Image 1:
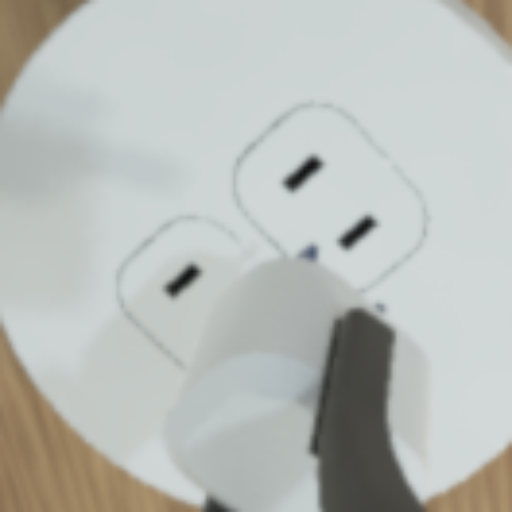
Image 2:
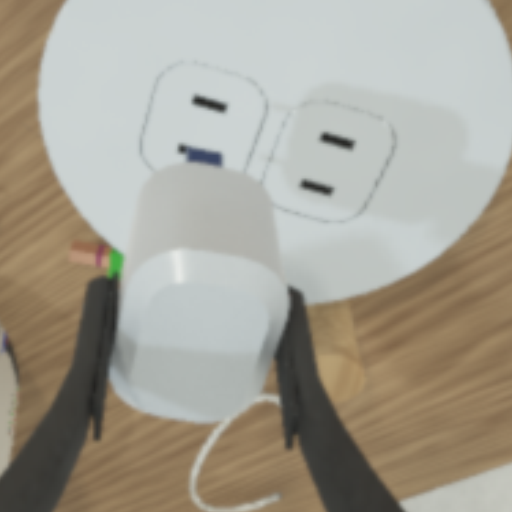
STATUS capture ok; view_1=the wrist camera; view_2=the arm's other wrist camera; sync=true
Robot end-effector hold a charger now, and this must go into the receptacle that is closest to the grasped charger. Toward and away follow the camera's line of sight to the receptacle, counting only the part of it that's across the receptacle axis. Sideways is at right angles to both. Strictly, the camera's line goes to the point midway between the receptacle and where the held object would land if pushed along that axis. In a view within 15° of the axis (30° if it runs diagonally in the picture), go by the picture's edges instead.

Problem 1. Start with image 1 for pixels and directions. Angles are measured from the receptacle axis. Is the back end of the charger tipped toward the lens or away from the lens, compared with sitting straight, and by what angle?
Away from the lens, 8°
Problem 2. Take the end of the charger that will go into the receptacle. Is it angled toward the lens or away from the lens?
Toward the lens
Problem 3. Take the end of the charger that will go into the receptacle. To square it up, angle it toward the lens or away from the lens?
Away from the lens
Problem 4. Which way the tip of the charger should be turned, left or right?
It should be turned to the right.
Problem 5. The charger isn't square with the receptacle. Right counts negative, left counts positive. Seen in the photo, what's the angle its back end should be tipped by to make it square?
4°
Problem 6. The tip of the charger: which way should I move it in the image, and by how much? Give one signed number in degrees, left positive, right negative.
-4°
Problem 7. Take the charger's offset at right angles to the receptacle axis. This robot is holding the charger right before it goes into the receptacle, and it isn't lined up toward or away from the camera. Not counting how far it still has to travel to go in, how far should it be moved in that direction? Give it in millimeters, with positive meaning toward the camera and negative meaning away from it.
+3.0 mm
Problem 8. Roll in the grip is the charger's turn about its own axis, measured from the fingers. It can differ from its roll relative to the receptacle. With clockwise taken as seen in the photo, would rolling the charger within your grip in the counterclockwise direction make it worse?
No
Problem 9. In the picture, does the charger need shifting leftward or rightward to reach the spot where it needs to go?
It needs shifting leftward.
